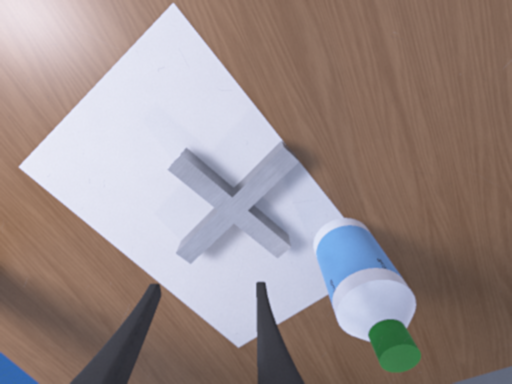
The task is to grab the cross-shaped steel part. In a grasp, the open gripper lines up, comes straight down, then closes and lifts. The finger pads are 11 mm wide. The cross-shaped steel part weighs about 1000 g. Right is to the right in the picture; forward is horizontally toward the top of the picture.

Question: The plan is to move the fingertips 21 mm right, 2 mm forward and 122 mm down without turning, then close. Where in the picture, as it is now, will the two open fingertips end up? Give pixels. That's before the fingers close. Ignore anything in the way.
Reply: [219, 198] and [276, 197]

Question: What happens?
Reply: A finger hits the cross-shaped steel part on the way in.
